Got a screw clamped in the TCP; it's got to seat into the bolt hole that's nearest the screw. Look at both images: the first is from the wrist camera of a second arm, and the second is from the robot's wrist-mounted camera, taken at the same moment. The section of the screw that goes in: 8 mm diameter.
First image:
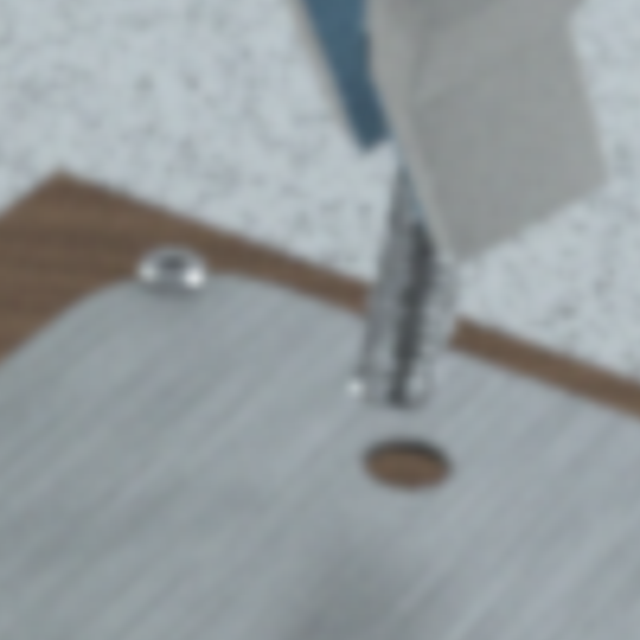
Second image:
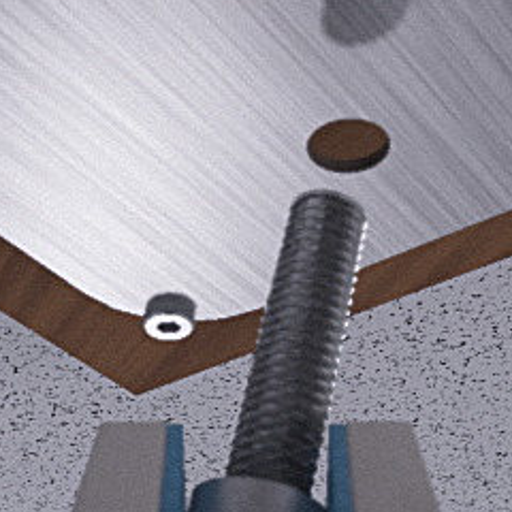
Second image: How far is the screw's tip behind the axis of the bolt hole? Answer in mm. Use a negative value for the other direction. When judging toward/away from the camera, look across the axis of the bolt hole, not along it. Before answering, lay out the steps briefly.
The second image: tip at (328, 212), bolt hole at (348, 146)
The first image: tip at (393, 386), bolt hole at (407, 464)
Let g be the gap along the axis, d the offset away from the second image's camera, and s the offset to the right in the second image
s ≈ -2.4 mm
In the second image it looks 6.4 mm out along the axis: 0.76 g + 0.65 d + 0.01 s = 6.4
In the first image it looks -1.9 mm across the axis (right is positive): 0.84 d - 0.54 s = -1.9
Solving: g = 11.7 mm, d = -3.8 mm
Answer: -3.8
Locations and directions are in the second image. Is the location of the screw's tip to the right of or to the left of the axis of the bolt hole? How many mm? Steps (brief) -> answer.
Tip at (328, 212), bolt hole at (348, 146)
Gap along the axis ≈ 11.7 mm
Pushed straight in, it lands at (324, 124)
Its miss has a component of 22.5 px to the left
Scale that way ≈ 9.43 px/mm
Offset = 22.5 / 9.43 = 2.4 mm
Answer: left, 2.4 mm
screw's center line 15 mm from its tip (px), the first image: (420, 270)
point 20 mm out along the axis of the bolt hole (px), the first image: (421, 290)
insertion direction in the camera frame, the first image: [-0.09, 0.78, 0.63]
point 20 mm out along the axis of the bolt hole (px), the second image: (357, 301)
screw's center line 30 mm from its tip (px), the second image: (268, 484)
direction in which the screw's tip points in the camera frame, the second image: [0.21, -0.80, 0.56]
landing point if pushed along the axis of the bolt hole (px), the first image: (385, 486)
